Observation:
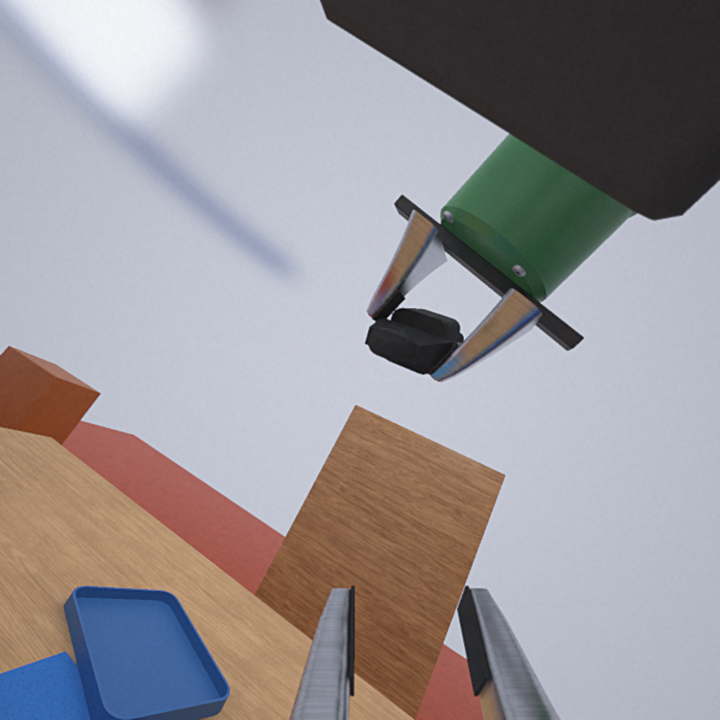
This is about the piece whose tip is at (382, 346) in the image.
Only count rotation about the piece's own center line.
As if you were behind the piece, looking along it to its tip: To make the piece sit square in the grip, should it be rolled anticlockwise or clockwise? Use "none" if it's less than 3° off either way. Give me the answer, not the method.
Anticlockwise
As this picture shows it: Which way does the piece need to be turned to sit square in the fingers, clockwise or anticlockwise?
Clockwise
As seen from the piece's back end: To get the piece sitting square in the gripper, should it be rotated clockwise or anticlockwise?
Anticlockwise
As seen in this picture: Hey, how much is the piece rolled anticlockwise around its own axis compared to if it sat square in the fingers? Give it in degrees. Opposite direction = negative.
23
